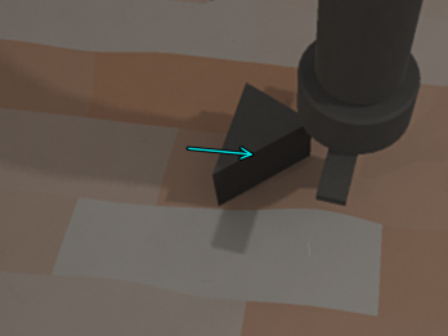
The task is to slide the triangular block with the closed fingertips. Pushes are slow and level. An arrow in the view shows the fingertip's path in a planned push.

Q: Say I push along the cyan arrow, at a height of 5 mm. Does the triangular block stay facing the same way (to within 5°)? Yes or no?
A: Yes
